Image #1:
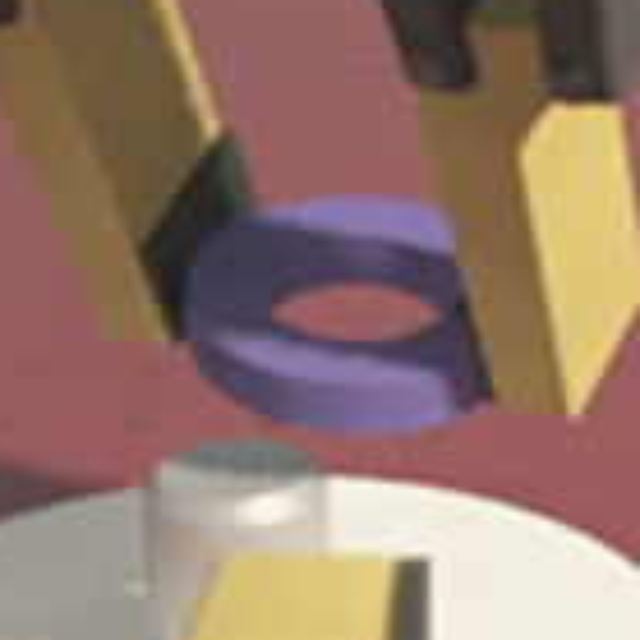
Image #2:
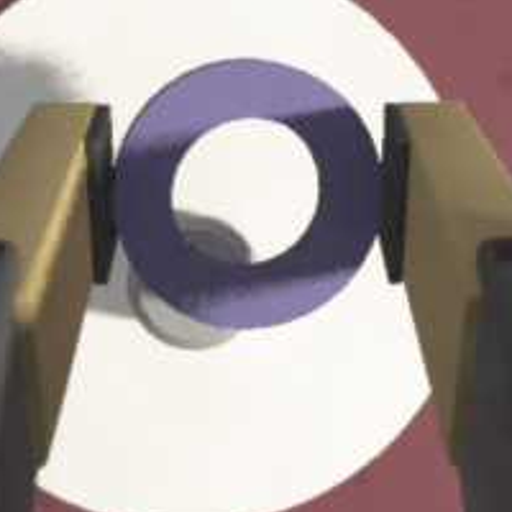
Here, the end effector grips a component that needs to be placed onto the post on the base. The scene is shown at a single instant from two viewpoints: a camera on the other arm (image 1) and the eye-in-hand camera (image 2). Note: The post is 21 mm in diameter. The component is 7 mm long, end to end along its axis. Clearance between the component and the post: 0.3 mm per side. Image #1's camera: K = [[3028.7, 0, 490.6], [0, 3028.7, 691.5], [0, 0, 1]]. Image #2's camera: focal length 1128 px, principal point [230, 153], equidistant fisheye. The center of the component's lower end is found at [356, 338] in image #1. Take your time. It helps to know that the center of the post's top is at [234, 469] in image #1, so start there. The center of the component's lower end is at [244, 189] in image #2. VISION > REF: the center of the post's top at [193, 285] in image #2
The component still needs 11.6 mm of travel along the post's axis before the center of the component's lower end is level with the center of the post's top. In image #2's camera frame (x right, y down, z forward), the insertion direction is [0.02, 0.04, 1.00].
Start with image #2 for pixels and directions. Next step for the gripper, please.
Swing the component's tail end 8° left and 9° up in the image, pivoting on its leading end. Shift the component 7.8 mm left and 14.6 mm down in the image. Then guide it straight on.

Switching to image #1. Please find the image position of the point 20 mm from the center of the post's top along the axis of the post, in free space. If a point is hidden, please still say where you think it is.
[224, 299]

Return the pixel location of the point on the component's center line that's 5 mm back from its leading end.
[356, 300]

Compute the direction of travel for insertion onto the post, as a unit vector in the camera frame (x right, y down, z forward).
[0.01, 0.88, 0.48]

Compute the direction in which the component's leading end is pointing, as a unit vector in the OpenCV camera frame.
[-0.04, 0.76, 0.65]

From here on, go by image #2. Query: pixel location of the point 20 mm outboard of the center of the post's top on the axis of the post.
[186, 296]

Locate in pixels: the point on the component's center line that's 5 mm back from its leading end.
[249, 195]

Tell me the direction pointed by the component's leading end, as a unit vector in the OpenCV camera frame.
[-0.12, -0.12, 0.98]

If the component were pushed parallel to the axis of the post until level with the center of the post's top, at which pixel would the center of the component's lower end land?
[244, 190]

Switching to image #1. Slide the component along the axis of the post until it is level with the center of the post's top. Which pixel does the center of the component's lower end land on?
[359, 433]
